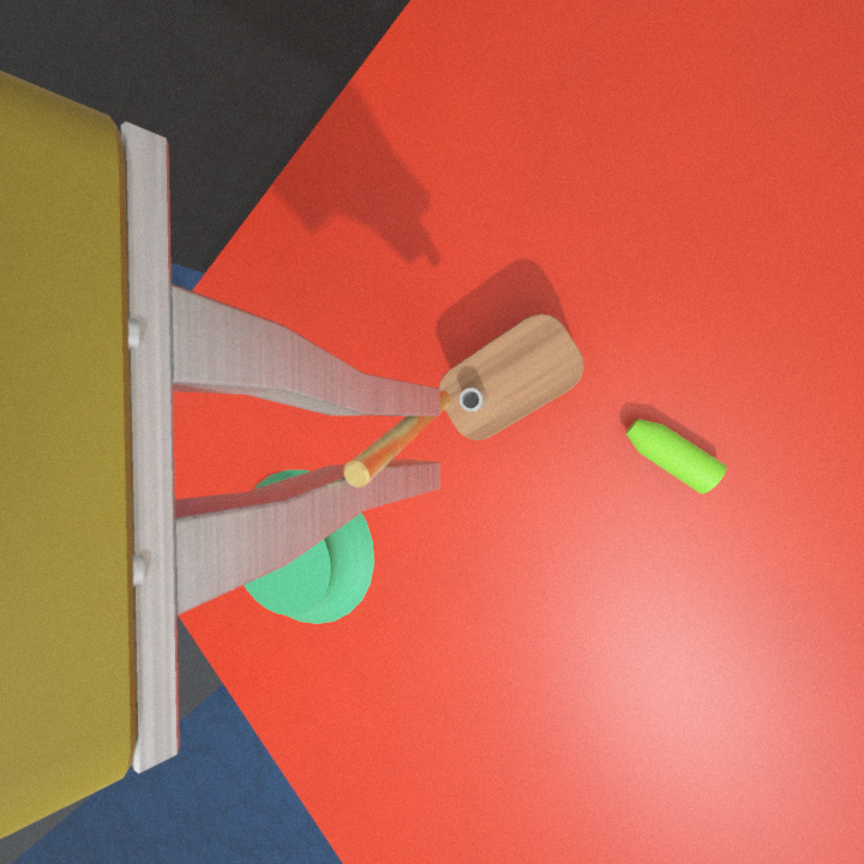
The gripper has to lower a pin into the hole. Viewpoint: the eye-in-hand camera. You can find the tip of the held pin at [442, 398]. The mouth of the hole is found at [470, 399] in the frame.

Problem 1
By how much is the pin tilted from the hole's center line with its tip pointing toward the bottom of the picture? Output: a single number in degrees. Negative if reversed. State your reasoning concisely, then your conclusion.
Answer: Tip at [442, 398]
50 mm back along its center line: [383, 450]
If it were straight, that would be at [381, 404]
The difference has a component of 46.6 px toward the bottom of the picture
At about 4.29 px/mm, that's 46.6 / 4.29 = 10.9 mm
Its rear end leans asin(10.9 / 50) = 13° that way, so its tip points toward the top of the picture
So: -13

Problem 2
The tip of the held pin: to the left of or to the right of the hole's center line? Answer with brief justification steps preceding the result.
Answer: Tip at [442, 398], hole at [470, 399]
Gap along the axis ≈ 32.7 mm
Pushed straight in, it lands at [465, 396]
Its miss has a component of 5.1 px left
Scale that way ≈ 2.4 px/mm
Offset = 5.1 / 2.4 = 2.1 mm
So: Left

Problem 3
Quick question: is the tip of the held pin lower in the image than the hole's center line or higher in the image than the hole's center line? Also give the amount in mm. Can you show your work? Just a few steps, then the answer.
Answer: Tip at [442, 398], hole at [470, 399]
Gap along the axis ≈ 32.7 mm
Pushed straight in, it lands at [465, 396]
Its miss has a component of 3.1 px toward the top of the picture
Scale that way ≈ 2.46 px/mm
Offset = 3.1 / 2.46 = 1.3 mm
So: 1.3 mm higher

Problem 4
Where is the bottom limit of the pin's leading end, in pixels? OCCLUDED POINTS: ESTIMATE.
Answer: [443, 405]

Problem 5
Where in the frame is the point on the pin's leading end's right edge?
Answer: [449, 398]

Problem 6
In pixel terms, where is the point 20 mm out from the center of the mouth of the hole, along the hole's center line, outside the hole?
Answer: [458, 401]

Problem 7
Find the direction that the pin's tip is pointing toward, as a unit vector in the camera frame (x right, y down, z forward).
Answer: [0.31, -0.31, 0.90]
